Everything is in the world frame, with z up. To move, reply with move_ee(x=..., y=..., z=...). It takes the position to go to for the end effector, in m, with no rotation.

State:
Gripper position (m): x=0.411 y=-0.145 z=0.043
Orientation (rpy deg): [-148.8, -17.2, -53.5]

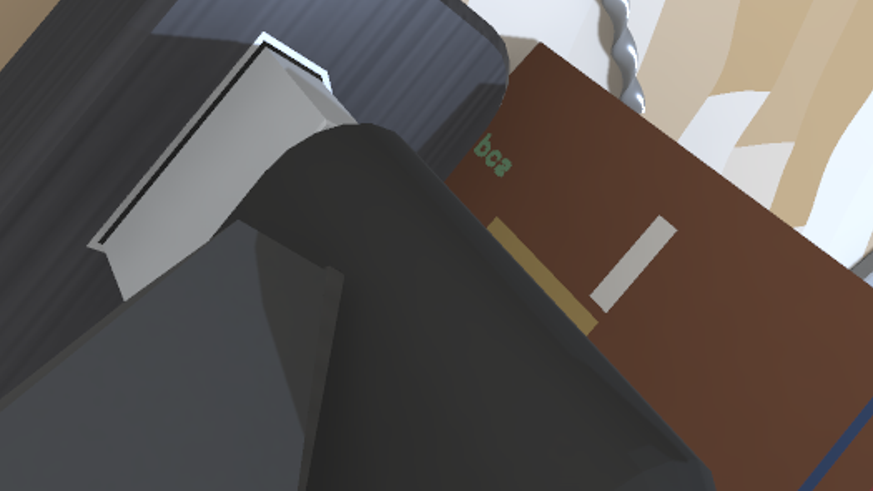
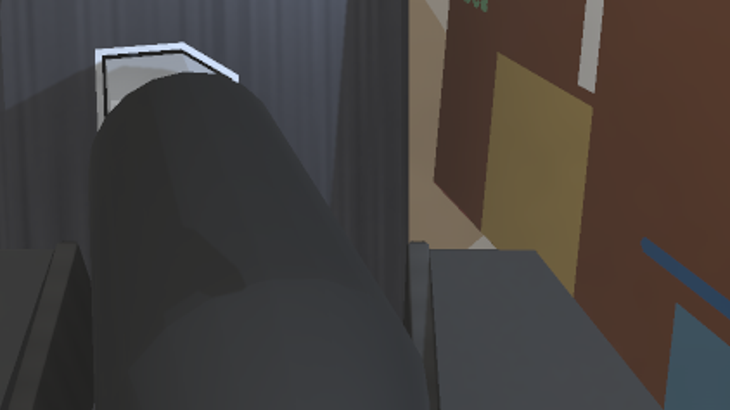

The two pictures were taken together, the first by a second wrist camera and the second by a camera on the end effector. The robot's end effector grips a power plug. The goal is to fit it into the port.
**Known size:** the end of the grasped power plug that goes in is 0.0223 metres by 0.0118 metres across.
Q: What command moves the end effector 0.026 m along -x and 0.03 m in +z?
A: move_ee(x=0.385, y=-0.145, z=0.073)
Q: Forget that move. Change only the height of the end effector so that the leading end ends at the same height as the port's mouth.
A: move_ee(x=0.411, y=-0.145, z=0.043)
